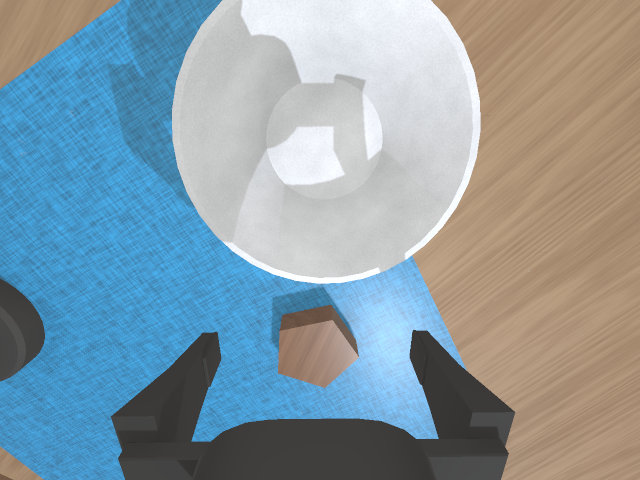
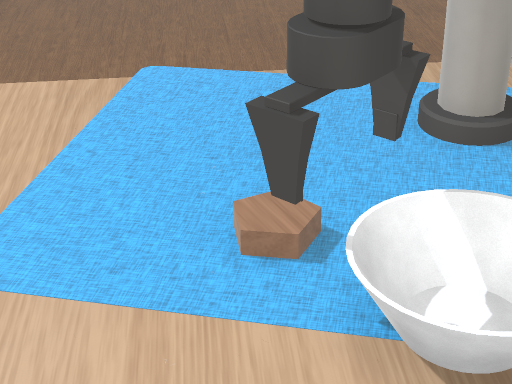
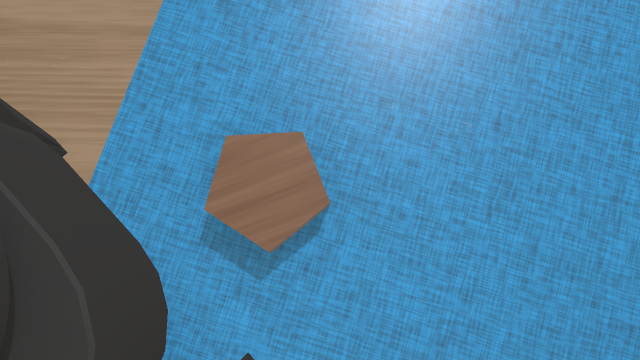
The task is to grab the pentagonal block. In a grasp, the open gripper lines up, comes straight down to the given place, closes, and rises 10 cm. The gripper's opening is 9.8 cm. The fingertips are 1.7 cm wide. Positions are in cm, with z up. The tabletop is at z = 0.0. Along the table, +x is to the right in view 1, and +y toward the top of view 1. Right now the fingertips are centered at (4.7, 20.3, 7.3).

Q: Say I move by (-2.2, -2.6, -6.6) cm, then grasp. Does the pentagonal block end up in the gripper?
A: No

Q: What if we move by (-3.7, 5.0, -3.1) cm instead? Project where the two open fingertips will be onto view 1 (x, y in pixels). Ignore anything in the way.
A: (158, 233) and (337, 231)

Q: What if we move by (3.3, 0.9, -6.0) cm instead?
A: (292, 275) and (436, 274)

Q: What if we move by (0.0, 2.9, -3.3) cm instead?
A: (230, 265) and (399, 263)

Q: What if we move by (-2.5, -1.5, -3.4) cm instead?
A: (198, 328) and (353, 327)

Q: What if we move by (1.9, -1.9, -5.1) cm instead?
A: (271, 318) and (414, 316)

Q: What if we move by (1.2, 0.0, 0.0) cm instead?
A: (242, 345) and (432, 343)

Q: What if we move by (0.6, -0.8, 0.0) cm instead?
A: (232, 358) and (419, 356)
